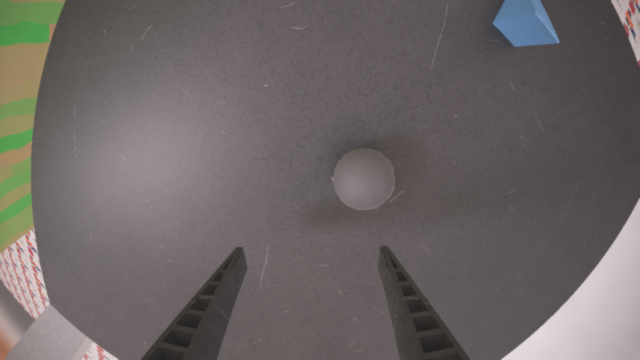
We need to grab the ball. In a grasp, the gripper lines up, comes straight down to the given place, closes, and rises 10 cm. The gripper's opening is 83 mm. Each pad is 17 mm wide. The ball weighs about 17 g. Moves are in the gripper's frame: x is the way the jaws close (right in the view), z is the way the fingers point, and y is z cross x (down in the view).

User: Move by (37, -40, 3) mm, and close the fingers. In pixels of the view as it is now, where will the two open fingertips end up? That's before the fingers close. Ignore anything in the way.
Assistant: (299, 198) and (442, 193)

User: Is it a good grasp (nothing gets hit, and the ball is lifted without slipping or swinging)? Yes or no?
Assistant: No
